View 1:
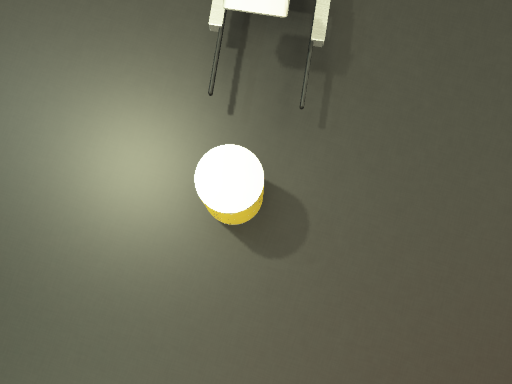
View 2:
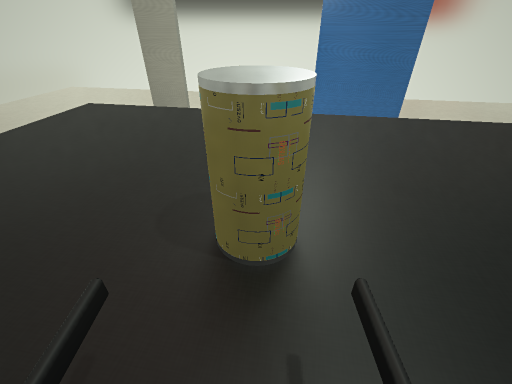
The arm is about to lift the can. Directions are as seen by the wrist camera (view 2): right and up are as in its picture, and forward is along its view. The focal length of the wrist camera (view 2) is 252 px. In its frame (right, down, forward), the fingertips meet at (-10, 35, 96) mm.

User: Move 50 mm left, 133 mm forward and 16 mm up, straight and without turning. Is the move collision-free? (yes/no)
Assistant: no
